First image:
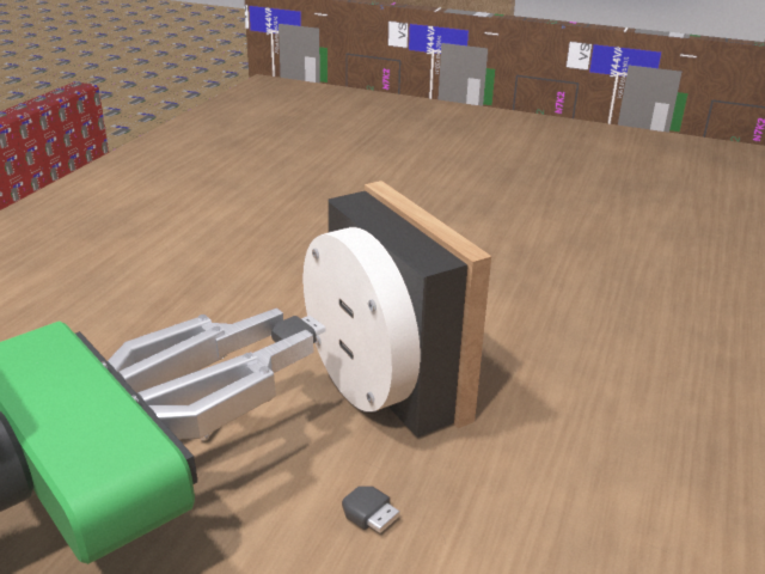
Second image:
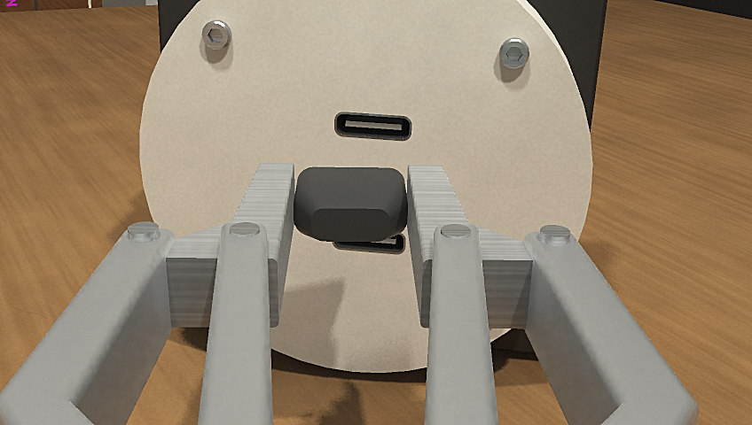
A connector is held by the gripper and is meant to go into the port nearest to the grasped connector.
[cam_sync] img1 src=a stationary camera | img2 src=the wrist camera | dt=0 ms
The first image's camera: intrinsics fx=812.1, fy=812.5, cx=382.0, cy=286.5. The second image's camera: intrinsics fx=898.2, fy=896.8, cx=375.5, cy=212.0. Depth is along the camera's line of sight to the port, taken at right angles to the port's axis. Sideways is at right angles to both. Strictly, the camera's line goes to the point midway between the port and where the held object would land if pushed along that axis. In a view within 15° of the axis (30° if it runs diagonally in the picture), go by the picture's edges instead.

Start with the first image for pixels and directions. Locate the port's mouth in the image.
[346, 308]

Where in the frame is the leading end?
[317, 323]

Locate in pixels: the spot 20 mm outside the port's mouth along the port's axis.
[314, 317]

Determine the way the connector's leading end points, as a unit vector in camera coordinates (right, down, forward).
[0.77, -0.33, 0.55]

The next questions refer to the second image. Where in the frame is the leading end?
[351, 175]

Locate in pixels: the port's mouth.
[372, 126]

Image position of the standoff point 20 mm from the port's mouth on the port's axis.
[360, 153]

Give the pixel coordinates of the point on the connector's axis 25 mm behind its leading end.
[350, 223]

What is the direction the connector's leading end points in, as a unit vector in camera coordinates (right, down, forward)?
[-0.02, -0.39, 0.92]

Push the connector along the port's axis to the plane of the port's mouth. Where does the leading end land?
[362, 150]

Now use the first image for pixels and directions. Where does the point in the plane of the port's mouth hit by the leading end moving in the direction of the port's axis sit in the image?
[344, 315]

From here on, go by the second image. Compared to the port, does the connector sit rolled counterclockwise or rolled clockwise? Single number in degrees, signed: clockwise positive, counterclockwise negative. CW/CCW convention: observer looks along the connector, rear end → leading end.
-0.9

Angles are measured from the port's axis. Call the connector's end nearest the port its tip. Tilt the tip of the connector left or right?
Right

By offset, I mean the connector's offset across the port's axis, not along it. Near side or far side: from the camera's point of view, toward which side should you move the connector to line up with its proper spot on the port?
Near side

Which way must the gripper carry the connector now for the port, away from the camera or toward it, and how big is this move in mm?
Toward the camera, 6.3 mm.

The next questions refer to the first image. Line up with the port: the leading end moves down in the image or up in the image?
Up

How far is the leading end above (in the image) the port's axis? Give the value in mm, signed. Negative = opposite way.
-3.5
